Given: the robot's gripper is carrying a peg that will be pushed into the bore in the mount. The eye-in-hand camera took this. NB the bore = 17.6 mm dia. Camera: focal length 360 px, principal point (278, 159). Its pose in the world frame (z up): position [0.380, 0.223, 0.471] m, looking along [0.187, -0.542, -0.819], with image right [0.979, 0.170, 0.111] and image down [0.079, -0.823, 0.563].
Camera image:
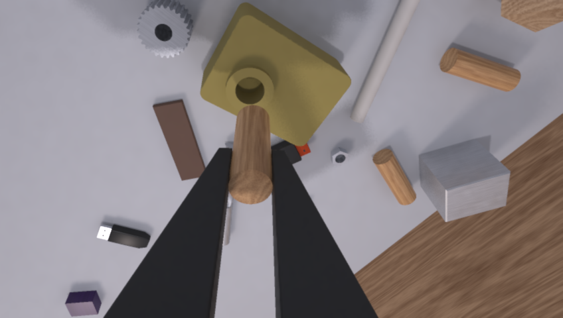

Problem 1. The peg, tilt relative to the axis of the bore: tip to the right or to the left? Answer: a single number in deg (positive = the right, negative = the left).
4
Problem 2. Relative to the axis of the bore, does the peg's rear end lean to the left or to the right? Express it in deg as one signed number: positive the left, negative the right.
4
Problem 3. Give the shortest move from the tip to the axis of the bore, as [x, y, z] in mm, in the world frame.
[0.3, -1.0, 0.0]
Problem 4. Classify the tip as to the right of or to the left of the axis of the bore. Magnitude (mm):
0.1 mm left
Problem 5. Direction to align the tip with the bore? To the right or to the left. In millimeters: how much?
0.1 mm right
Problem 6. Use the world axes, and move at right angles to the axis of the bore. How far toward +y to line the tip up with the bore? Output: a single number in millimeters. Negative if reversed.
-1.0
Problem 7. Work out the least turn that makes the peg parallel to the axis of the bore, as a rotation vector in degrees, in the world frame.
[0, 4, 0]
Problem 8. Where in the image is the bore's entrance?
(250, 91)
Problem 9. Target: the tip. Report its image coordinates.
(253, 120)
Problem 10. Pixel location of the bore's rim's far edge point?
(251, 104)
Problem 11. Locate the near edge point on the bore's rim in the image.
(248, 77)
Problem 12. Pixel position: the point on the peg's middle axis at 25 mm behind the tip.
(252, 146)
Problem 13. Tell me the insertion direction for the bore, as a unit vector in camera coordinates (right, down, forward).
[-0.11, -0.56, 0.82]
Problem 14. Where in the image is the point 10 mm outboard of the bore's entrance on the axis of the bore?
(250, 98)
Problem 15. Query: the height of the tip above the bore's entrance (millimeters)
39.1
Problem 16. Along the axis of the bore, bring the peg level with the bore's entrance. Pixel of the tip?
(249, 89)
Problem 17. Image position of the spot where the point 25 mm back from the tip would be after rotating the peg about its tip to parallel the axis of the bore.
(256, 146)
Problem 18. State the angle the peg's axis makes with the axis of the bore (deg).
4
